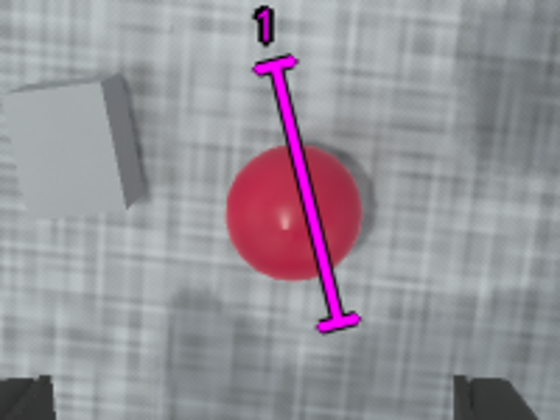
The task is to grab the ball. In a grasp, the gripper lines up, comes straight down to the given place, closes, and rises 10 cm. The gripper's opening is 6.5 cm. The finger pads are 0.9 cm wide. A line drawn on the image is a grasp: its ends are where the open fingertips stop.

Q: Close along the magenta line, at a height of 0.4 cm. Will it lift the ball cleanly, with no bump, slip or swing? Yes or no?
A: Yes
